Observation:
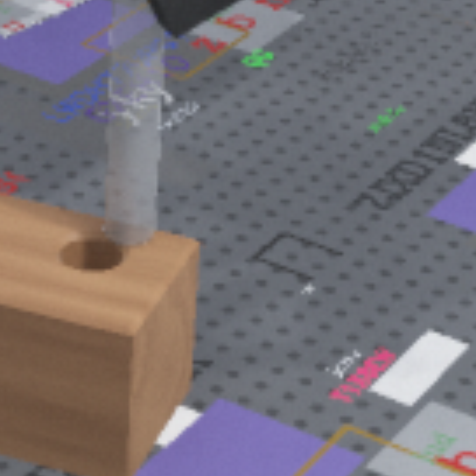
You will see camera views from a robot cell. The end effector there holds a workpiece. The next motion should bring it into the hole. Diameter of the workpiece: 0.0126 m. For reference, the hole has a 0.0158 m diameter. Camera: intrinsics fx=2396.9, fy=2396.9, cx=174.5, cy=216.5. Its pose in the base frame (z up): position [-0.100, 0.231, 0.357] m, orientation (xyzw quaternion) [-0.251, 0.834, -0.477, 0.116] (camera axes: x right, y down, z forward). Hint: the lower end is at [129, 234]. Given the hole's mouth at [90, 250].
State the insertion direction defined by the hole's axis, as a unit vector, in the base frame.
[0.00, 0.00, -1.00]

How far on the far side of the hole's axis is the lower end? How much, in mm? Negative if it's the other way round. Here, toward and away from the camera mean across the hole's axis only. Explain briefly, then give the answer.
Lower end at [129, 234], hole at [90, 250]
Gap along the axis ≈ 0.2 mm
Pushed straight in, it lands at [129, 235]
Its miss has a component of 17.1 px away from the camera
Scale that way ≈ 2.15 px/mm
Offset = 17.1 / 2.15 = 8.0 mm
Answer: 8.0

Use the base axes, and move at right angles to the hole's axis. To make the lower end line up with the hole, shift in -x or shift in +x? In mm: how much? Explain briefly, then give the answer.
Move right ≈ -9.3 mm, along [-0.85, -0.53, 0.00]
Move away from the camera ≈ -7.9 mm, along [0.53, -0.85, 0.00]
x: -9.3 × -0.85 + -7.9 × 0.53 = 3.7 mm
Answer: +x, 3.7 mm

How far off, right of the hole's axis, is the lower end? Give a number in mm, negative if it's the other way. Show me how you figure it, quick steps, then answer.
Lower end at [129, 234], hole at [90, 250]
Gap along the axis ≈ 0.2 mm
Pushed straight in, it lands at [129, 235]
Its miss has a component of 37.8 px right
Scale that way ≈ 4.07 px/mm
Offset = 37.8 / 4.07 = 9.3 mm
Answer: 9.3

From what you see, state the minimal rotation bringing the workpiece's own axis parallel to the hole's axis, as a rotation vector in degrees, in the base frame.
[0, 0, 0]

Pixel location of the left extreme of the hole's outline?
[58, 249]

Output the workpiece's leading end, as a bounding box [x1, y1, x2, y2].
[106, 222, 152, 246]

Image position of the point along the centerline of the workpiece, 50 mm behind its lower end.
[136, 54]

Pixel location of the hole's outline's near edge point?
[89, 268]

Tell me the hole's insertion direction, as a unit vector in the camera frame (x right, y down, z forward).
[-0.05, 0.85, 0.52]

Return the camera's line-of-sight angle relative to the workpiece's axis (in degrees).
58°

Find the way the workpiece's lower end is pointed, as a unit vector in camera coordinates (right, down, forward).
[-0.05, 0.85, 0.52]
